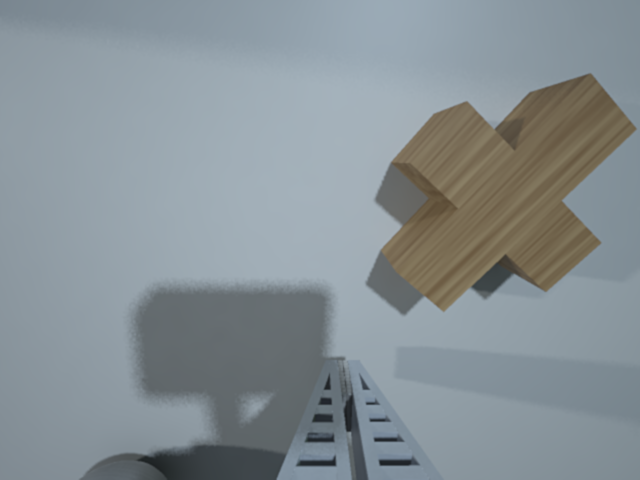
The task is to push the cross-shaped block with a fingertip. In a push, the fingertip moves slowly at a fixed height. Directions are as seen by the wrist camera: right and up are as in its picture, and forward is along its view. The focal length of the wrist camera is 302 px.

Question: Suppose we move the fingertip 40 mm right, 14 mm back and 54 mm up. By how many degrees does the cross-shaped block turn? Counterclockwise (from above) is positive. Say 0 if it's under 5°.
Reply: 0
